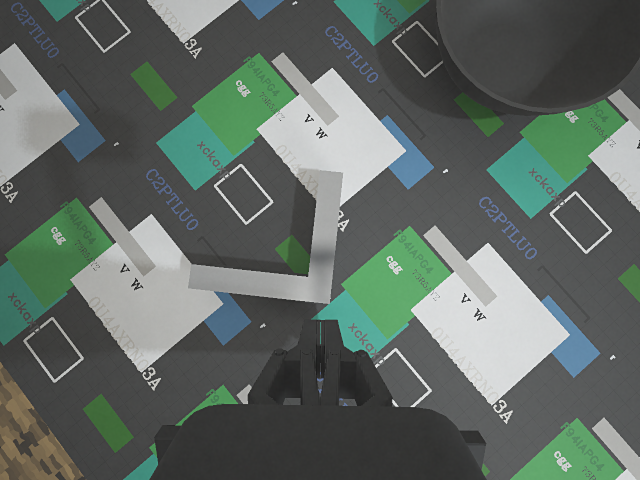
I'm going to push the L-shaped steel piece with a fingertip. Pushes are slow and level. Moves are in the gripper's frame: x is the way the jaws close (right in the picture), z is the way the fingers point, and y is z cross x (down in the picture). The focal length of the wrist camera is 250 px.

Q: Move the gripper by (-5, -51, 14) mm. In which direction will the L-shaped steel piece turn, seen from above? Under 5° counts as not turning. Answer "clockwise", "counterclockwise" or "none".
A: counterclockwise
